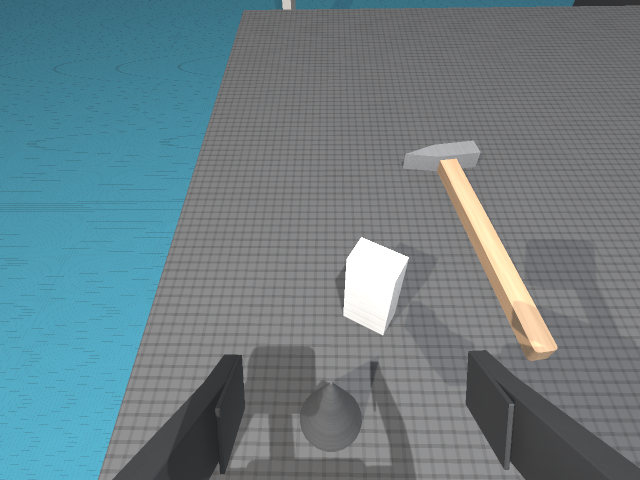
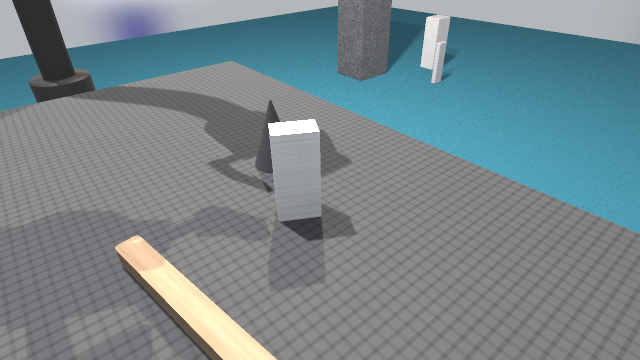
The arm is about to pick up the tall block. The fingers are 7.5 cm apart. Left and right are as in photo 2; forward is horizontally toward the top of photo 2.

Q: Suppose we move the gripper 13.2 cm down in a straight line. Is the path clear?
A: Yes.
